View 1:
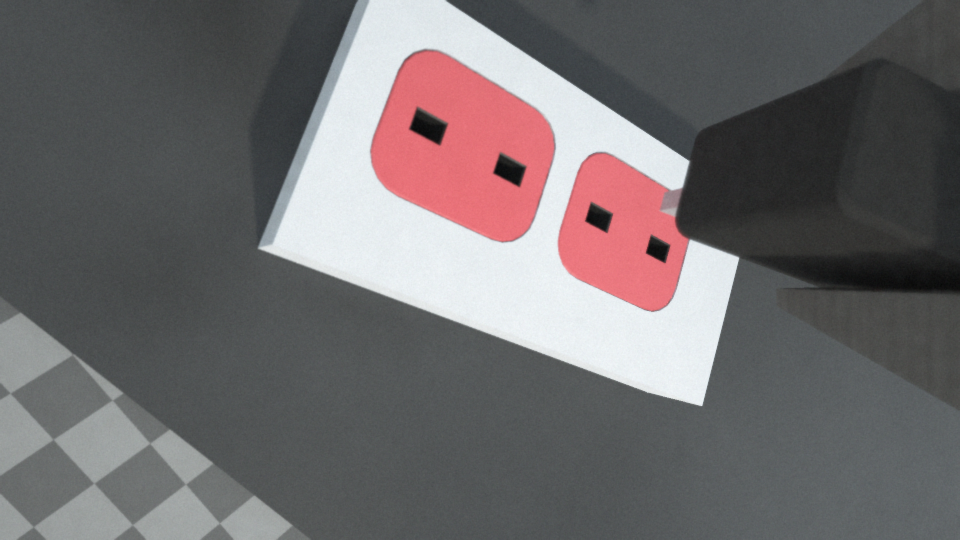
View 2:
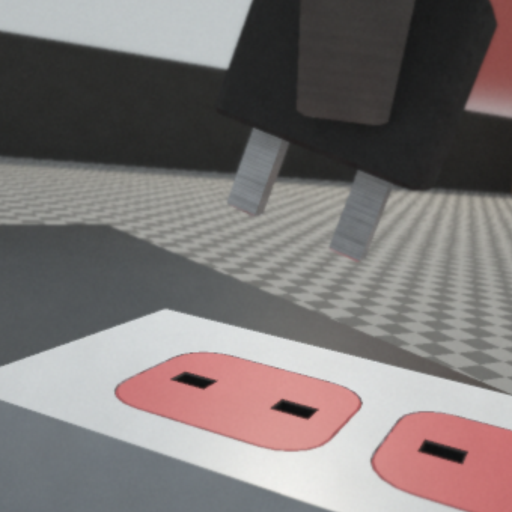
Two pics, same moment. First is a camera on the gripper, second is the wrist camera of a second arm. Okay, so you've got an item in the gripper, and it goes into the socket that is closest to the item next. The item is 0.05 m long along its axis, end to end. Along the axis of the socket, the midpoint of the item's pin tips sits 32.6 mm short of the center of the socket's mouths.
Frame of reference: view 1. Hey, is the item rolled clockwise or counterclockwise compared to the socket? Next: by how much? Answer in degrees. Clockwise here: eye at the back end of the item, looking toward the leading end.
3° counterclockwise
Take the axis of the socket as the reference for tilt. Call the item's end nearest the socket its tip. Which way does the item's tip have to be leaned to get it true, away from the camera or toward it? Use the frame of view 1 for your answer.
Toward
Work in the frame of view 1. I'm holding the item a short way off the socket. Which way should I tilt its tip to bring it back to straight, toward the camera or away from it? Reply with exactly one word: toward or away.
toward
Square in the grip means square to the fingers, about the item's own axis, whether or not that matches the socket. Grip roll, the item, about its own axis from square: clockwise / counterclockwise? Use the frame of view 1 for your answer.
clockwise
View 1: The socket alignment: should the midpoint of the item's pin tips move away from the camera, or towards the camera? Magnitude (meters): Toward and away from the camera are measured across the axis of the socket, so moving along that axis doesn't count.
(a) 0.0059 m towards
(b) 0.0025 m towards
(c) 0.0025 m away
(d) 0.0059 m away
d
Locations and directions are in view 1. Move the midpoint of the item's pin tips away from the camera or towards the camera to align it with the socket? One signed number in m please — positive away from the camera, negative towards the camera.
+0.0059
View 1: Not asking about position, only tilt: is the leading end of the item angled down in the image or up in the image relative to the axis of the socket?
down
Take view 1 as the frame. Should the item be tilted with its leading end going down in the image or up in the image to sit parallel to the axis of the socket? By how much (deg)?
2° up
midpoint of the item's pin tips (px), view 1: [717, 223]
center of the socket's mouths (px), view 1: [629, 233]
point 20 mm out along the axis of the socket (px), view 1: [689, 228]
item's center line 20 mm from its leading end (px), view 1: [792, 212]
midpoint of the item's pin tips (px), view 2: [293, 232]
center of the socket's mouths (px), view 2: [242, 394]
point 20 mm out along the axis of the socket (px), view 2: [255, 293]
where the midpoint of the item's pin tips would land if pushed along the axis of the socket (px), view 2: [273, 398]
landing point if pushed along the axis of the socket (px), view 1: [612, 232]
